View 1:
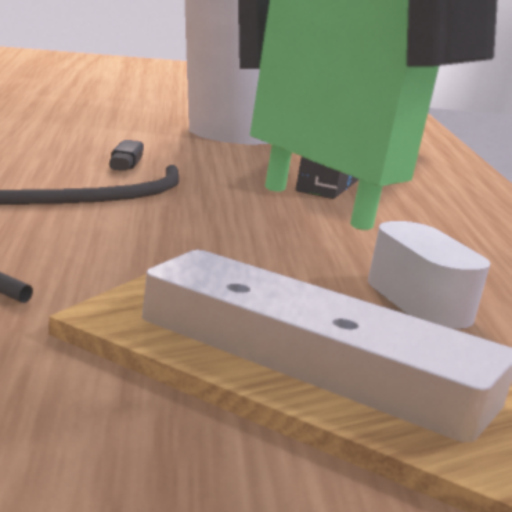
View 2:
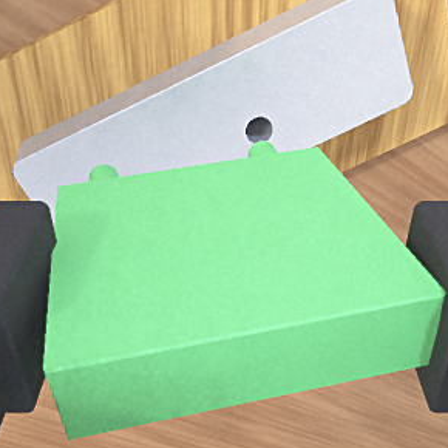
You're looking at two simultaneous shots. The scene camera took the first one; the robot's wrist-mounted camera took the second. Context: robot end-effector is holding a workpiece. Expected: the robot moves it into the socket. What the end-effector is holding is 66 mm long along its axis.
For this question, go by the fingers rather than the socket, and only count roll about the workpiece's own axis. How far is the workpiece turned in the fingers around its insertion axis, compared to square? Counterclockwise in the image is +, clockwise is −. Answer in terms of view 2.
4°
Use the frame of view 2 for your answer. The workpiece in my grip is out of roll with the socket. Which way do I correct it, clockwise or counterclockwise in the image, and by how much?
Counterclockwise, by 19°.
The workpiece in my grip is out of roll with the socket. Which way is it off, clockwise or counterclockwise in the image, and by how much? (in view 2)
Clockwise, by 19°.
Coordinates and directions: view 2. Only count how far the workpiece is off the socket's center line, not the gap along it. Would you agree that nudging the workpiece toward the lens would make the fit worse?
Yes
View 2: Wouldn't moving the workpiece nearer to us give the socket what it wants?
No
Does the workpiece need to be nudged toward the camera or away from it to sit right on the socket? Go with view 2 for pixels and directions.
Away from it
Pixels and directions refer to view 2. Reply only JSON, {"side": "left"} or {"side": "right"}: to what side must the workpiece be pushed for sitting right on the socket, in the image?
{"side": "right"}
